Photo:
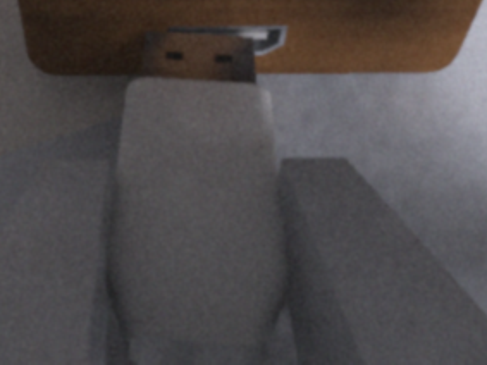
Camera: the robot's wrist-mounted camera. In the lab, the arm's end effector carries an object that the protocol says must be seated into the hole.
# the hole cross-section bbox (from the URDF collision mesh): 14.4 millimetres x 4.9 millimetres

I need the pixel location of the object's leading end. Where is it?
(198, 45)
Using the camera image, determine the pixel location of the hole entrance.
(226, 40)
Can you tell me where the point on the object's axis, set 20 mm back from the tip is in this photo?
(196, 182)
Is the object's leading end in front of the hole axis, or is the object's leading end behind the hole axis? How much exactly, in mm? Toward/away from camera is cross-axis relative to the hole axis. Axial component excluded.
0.9 mm in front
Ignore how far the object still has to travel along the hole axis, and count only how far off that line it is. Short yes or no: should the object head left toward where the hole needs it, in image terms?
No
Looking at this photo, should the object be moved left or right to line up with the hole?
It should be moved right.
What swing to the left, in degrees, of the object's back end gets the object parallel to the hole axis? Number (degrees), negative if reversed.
-4
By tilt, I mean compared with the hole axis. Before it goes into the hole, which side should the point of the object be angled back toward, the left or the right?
It should be angled back toward the left.
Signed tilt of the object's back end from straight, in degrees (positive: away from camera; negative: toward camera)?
-9°
